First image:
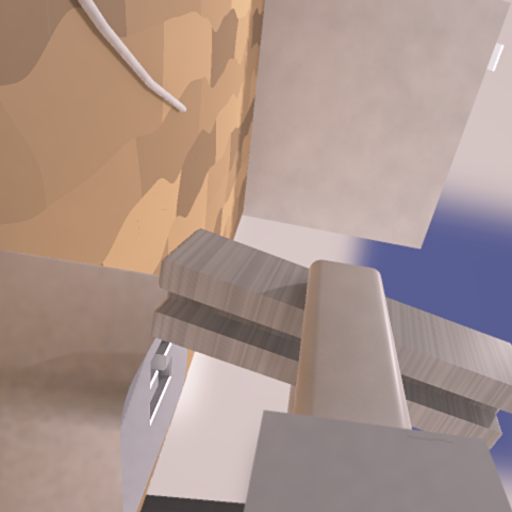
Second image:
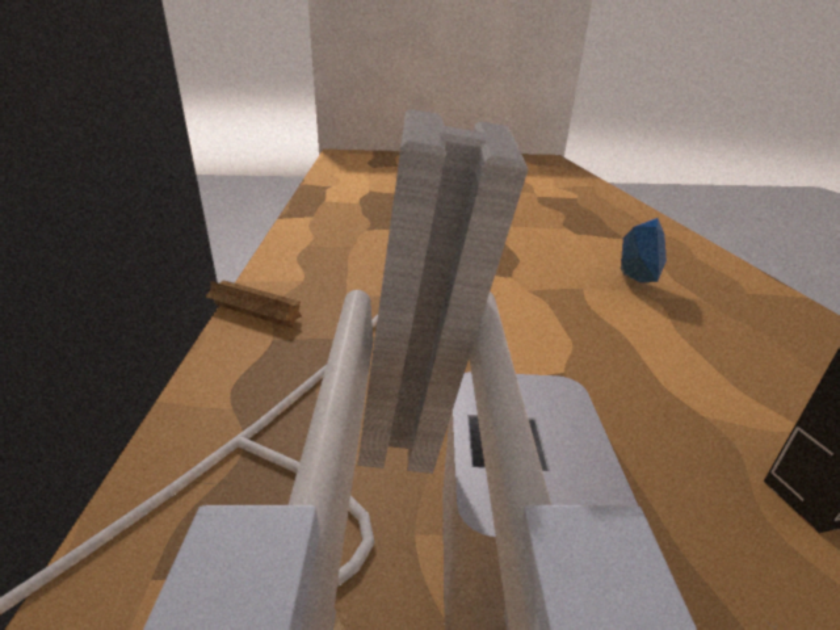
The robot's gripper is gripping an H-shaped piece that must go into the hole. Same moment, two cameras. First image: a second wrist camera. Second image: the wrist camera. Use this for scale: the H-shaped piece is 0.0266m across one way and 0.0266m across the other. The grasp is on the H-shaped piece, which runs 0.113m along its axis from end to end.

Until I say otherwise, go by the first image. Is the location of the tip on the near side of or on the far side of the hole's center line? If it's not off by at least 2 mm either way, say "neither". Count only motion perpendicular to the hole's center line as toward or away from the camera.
Near side
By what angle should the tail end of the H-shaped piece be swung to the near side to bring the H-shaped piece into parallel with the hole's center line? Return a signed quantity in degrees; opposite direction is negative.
-3
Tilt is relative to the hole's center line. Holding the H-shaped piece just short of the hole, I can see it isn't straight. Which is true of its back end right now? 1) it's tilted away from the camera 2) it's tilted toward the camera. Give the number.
2
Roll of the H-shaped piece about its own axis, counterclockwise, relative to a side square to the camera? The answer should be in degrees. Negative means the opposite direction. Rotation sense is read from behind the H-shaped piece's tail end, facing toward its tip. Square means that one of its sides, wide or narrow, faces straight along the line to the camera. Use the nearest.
32
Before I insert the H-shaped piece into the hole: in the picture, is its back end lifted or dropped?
Dropped
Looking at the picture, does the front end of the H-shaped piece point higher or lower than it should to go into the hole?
higher
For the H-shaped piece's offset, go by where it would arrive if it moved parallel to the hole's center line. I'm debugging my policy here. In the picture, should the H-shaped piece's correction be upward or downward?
Downward
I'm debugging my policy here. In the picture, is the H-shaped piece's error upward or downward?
Upward
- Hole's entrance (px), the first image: [162, 370]
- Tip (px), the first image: [173, 279]
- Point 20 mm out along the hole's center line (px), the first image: [216, 377]
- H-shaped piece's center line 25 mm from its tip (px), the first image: [250, 306]
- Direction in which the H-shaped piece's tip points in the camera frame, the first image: [-0.94, -0.34, -0.09]
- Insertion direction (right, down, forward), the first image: [-0.98, -0.15, -0.15]
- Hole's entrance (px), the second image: [505, 440]
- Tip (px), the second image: [397, 440]
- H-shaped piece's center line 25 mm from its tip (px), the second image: [406, 395]
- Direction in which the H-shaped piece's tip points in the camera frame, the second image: [-0.16, 0.78, 0.61]
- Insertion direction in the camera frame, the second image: [-0.03, 0.87, 0.49]
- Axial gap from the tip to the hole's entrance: 4.6 mm
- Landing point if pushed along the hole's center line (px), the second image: [396, 449]
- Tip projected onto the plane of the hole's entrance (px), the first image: [157, 276]
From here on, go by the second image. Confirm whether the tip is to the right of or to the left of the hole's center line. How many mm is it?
41.3 mm left
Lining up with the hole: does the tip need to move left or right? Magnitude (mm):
41.3 mm right
